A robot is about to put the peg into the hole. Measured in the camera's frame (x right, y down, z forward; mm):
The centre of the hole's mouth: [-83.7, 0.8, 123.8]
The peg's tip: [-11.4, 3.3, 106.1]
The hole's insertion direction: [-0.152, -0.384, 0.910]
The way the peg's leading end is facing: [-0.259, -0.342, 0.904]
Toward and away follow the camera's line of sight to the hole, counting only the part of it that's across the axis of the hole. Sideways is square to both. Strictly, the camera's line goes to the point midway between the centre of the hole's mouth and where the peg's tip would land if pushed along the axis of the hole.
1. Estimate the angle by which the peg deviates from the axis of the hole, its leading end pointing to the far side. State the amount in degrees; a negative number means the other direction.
5
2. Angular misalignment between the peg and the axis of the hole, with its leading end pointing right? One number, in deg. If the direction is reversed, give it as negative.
-4
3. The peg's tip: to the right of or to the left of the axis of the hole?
Right
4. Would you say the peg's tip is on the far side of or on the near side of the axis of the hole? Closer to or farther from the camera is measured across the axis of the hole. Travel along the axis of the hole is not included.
Near side
